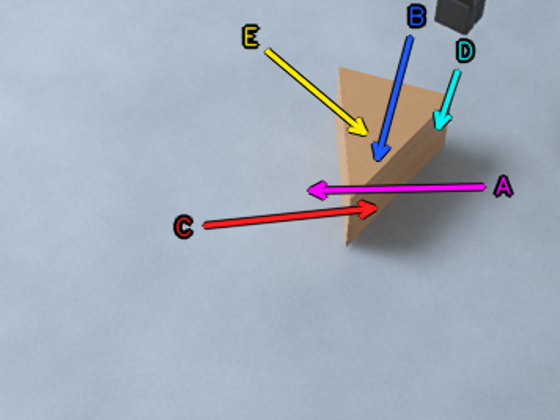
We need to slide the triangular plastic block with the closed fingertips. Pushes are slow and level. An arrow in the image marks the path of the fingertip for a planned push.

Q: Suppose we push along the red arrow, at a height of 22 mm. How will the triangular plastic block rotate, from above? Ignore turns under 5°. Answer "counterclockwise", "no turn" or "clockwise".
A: counterclockwise
